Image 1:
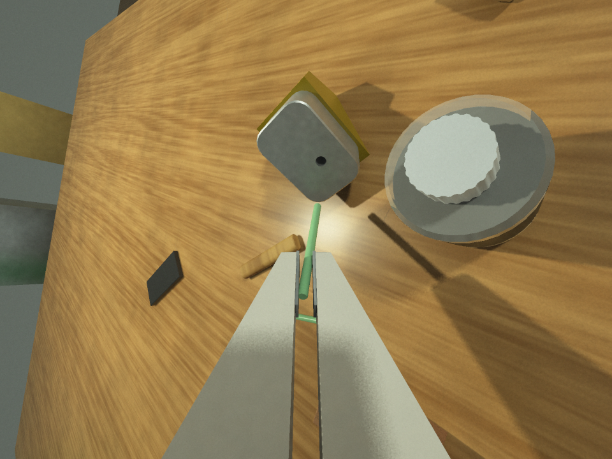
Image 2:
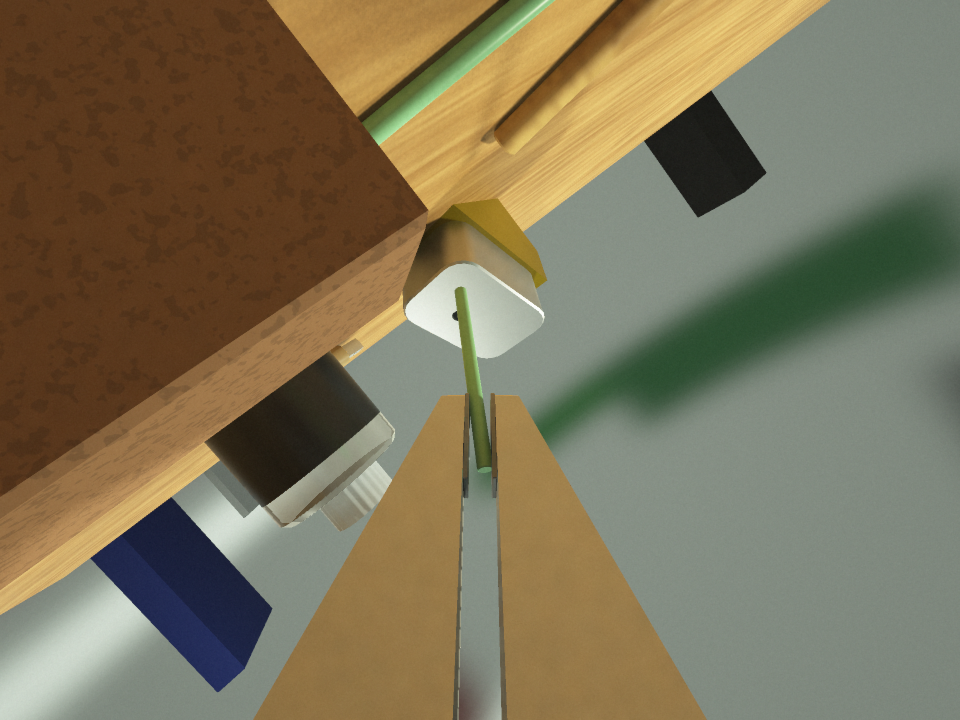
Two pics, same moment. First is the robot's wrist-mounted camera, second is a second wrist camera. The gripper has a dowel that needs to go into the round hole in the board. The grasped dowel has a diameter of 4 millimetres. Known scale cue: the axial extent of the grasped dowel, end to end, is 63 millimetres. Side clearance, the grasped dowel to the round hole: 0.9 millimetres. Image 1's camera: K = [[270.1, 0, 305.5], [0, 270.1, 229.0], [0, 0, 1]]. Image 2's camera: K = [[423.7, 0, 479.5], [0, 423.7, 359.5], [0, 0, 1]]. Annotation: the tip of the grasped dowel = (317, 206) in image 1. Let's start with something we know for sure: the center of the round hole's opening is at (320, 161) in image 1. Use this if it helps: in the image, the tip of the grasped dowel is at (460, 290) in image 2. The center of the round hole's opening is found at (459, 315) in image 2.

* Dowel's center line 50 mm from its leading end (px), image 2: (479, 424)
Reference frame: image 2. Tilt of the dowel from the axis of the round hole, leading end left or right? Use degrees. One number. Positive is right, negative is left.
+1
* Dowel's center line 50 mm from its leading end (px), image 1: (306, 272)
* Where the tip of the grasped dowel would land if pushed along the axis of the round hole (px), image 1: (319, 197)
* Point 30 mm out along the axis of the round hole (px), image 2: (468, 379)
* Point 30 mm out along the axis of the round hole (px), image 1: (314, 189)
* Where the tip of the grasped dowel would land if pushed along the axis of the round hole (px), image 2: (457, 271)
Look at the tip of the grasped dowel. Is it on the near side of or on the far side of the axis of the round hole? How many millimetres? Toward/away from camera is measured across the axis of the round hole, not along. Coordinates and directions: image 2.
Near side, 21.9 mm
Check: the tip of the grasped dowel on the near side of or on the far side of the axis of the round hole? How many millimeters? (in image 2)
Near side, 21.9 mm
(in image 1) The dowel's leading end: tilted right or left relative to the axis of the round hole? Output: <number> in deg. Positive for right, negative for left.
-1
